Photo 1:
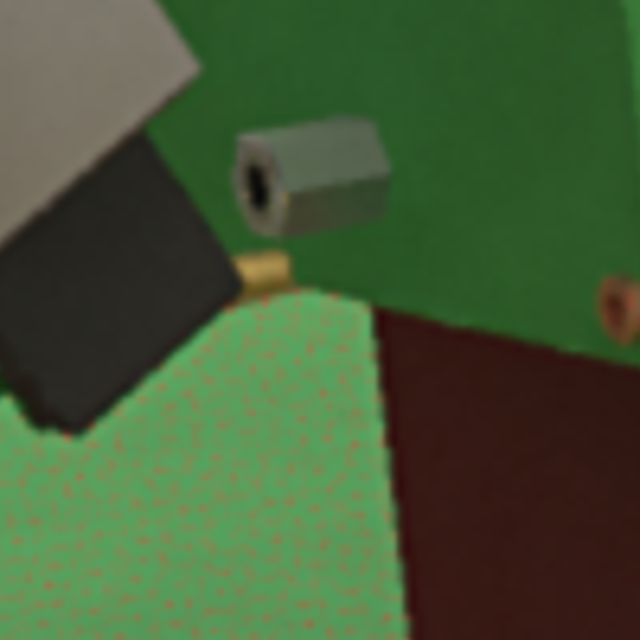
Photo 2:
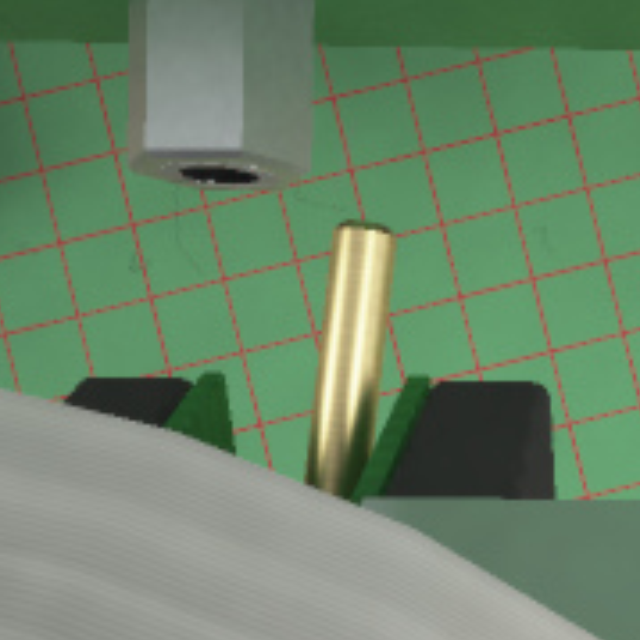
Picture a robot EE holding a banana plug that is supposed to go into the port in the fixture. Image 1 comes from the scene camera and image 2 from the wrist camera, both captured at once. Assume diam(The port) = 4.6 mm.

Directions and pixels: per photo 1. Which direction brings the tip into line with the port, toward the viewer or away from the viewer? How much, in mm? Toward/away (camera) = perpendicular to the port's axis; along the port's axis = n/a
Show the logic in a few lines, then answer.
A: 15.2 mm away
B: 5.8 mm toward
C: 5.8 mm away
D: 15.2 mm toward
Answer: Photo 1: tip at (287, 269), port at (257, 187)
Photo 2: tip at (366, 225), port at (219, 174)
Let g be the gap along the axis, d the offset away from photo 1's camera, and s the offset downward in photo 1
s ≈ 8.0 mm
In photo 1 it looks -1.3 mm out along the axis: 0.89 g + 0.45 d = -1.3
In photo 2 it looks 8.9 mm across the axis (right is positive): -0.88 d + 0.47 s = 8.9
Solving: g = 1.5 mm, d = -5.8 mm
Answer: C
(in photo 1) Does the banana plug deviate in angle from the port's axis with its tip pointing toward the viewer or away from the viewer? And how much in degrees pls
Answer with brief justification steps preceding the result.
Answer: Tip at (287, 269)
10 mm back along its center line: (187, 286)
If it were straight, that would be at (192, 287)
The difference has a component of 4.6 px away from the viewer
At about 4.72 px/mm, that's 4.6 / 4.72 = 1.0 mm
Its back end leans asin(1.0 / 10) = 6° that way, so its tip points toward the viewer
Answer: 6° toward
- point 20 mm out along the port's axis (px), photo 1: (68, 222)
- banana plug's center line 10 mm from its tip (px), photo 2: (348, 382)
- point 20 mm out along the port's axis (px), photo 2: (214, 513)
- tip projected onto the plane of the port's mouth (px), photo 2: (366, 200)
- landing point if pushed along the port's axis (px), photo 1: (301, 267)
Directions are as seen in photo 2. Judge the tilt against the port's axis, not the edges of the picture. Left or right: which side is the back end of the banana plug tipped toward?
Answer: Left
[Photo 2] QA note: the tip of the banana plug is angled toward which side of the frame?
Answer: Right
